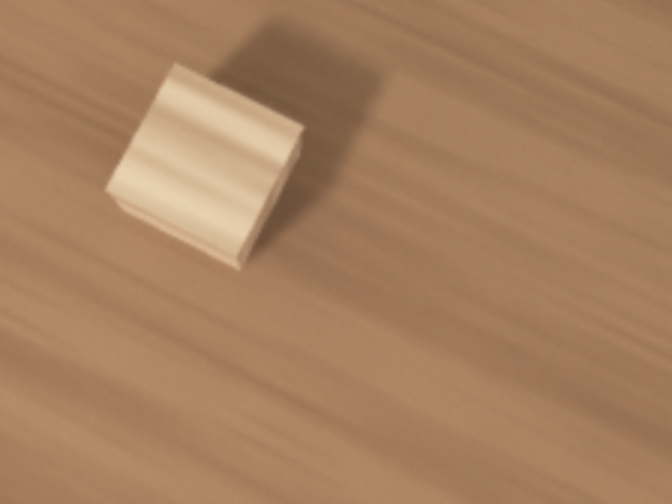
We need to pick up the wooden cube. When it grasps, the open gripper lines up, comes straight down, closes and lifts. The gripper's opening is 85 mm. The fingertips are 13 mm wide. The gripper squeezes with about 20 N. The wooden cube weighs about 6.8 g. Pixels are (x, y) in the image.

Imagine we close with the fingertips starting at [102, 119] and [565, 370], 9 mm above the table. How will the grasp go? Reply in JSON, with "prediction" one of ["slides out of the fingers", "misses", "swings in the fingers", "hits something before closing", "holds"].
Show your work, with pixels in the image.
Way in: clear.
The fingers overlap it by 14 mm from their tips.
Width at the pads: 22 mm
Once gripped, the pads press on it head-on.
Weight: about 6.8 g
Center of mass: [209, 170], 1 mm horizontally from the middle of where it's gripped
The pads can hold that.
Answer: {"prediction": "holds"}
